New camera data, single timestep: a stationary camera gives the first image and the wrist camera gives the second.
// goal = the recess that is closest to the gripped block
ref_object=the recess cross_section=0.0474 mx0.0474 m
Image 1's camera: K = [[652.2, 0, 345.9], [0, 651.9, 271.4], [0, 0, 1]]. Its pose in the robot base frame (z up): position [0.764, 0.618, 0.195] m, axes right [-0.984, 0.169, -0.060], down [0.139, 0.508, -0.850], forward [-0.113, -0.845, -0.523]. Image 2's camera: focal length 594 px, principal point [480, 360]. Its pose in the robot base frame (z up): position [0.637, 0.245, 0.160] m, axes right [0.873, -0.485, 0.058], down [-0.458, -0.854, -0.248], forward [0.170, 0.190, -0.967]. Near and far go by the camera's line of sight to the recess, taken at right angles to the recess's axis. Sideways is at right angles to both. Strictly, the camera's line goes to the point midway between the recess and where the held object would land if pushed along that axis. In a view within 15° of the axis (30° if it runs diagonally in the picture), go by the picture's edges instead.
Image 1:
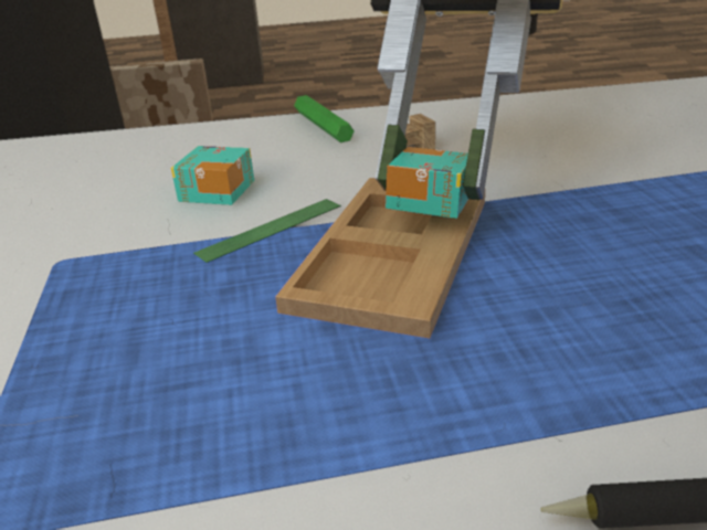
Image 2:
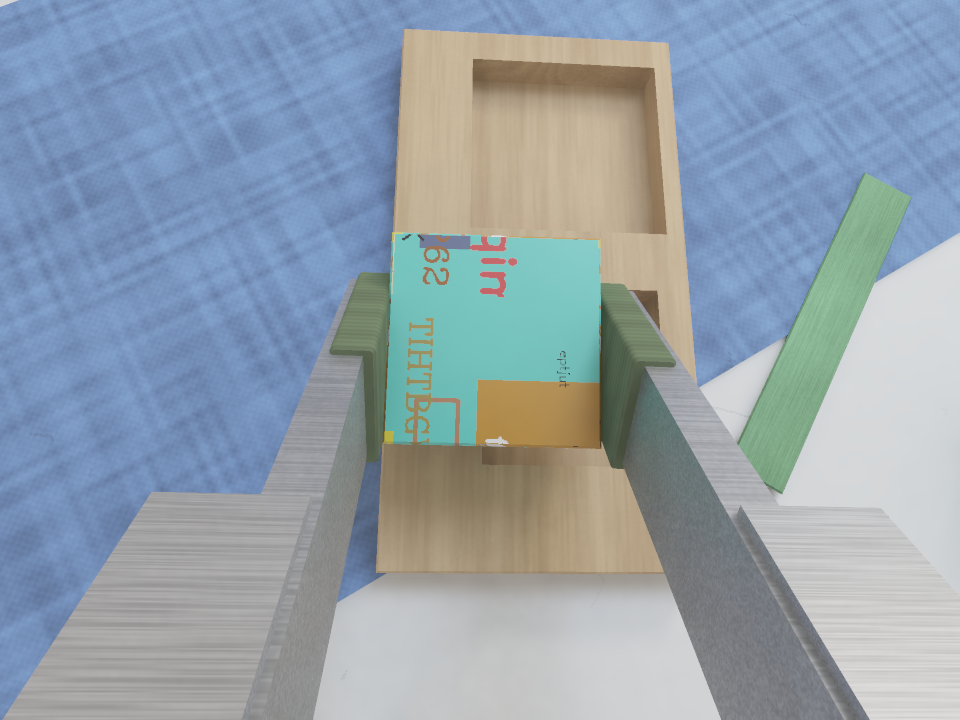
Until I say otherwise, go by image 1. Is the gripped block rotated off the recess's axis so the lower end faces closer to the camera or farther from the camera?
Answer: closer

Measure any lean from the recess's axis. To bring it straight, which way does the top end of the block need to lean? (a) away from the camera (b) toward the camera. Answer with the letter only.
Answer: b

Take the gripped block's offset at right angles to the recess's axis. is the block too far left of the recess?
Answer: no

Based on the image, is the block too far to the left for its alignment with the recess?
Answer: No

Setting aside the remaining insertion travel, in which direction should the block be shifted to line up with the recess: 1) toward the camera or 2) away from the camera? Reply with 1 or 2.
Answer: 2

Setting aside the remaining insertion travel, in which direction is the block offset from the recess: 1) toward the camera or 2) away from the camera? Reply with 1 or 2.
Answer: 1

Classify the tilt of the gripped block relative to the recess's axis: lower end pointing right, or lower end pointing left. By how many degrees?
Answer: 3° left

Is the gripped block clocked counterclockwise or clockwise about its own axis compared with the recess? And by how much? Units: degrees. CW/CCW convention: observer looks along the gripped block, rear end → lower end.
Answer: 1° clockwise
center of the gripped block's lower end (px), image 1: [429, 201]
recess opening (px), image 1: [394, 212]
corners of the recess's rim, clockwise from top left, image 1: [370, 193], [440, 200], [421, 234], [345, 225]
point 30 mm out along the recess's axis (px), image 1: [393, 167]
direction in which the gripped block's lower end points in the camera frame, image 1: [-0.01, 0.89, 0.45]
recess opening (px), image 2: [573, 373]
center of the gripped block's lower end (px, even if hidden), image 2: [489, 357]
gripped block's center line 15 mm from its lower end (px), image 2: [492, 347]
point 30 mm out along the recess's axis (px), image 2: [603, 341]
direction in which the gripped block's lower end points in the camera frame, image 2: [-0.02, 0.14, 0.99]
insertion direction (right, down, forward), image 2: [-0.06, 0.25, 0.97]
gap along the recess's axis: 10 mm
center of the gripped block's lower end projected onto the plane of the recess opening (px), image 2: [486, 367]
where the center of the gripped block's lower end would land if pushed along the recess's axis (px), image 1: [429, 217]
